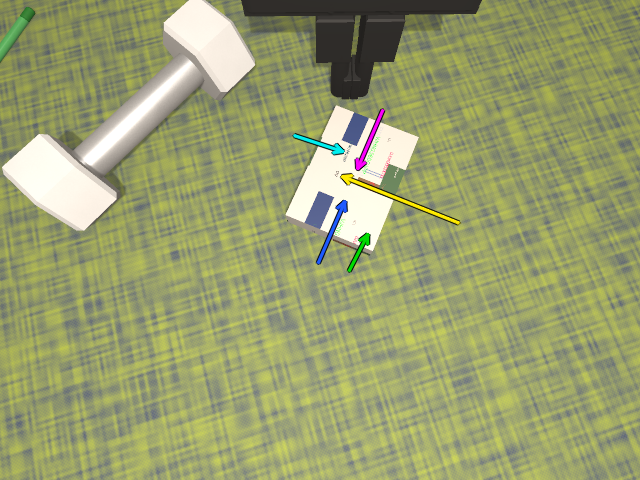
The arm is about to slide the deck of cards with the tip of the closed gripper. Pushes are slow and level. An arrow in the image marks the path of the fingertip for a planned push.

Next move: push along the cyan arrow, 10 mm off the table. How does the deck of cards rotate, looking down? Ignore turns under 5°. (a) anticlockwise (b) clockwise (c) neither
b
